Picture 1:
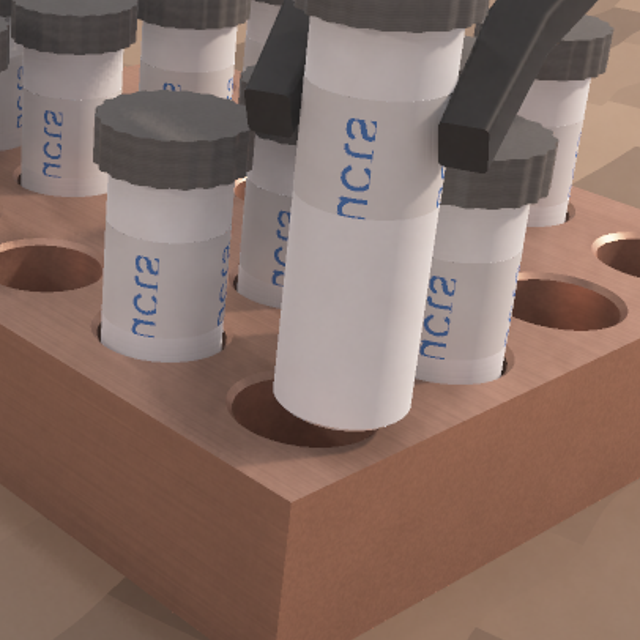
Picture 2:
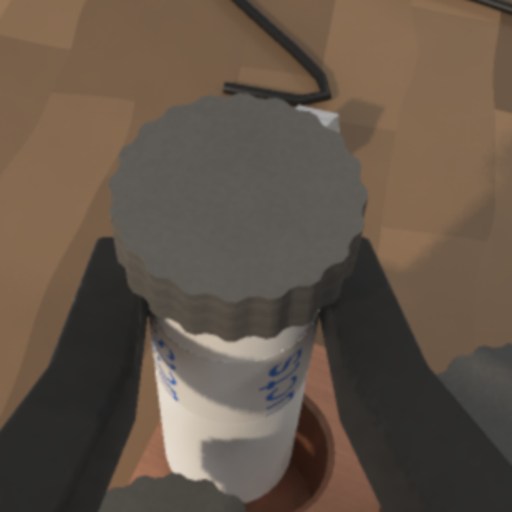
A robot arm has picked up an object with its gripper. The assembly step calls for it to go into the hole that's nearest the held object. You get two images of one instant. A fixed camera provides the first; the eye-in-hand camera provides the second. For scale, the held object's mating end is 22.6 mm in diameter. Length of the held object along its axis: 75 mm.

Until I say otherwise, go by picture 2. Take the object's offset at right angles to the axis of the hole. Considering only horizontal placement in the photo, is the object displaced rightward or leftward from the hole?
It's displaced leftward.
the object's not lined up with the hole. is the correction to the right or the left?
to the right
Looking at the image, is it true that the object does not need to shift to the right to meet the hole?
No
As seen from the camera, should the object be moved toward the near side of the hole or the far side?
far
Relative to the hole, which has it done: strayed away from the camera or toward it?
toward
